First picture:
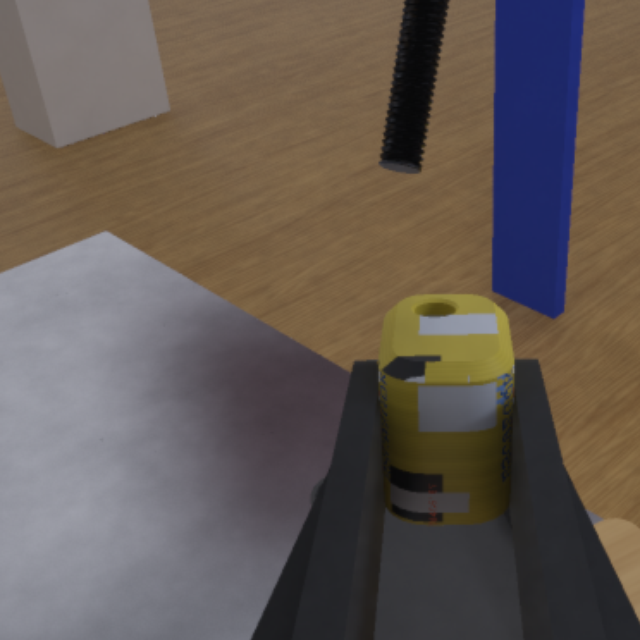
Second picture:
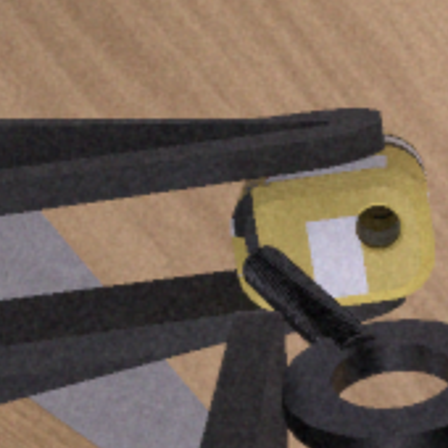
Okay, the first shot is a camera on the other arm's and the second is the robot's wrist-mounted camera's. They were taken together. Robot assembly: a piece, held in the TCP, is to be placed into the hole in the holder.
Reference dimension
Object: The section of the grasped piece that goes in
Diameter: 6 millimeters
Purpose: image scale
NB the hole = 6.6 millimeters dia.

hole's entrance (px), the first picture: (435, 307)
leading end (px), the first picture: (399, 168)
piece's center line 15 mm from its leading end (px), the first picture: (418, 55)
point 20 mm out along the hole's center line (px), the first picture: (433, 183)
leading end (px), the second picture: (263, 266)
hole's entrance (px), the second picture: (378, 228)
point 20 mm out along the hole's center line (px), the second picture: (378, 269)
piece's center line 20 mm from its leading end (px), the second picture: (330, 329)
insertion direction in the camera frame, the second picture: [0.01, -0.34, 0.94]
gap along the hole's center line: 25.9 mm
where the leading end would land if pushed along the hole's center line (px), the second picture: (276, 213)
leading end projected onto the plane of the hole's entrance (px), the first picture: (405, 346)
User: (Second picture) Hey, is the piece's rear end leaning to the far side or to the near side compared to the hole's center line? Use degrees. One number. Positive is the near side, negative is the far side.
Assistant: -3.1
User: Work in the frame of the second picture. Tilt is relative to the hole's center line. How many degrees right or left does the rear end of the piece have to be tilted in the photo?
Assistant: 27.5° left.
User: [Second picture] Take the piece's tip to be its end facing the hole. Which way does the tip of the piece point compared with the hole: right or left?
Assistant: Left
